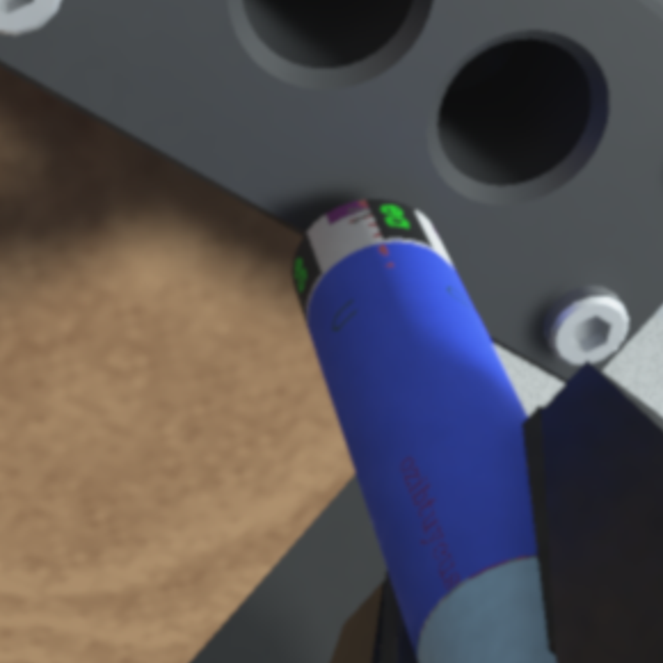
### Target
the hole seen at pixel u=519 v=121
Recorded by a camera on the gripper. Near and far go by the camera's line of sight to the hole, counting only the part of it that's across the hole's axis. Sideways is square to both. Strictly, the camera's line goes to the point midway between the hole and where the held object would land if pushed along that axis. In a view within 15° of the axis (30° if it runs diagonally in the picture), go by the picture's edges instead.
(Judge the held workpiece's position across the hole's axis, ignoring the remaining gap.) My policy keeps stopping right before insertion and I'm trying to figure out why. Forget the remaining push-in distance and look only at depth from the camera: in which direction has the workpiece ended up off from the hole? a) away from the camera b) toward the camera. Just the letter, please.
a

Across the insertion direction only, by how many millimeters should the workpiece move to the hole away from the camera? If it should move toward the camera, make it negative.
-2.8 mm

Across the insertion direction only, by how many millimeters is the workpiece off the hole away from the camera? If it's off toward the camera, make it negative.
+2.8 mm

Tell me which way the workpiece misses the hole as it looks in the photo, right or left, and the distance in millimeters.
Left, 13.8 millimeters
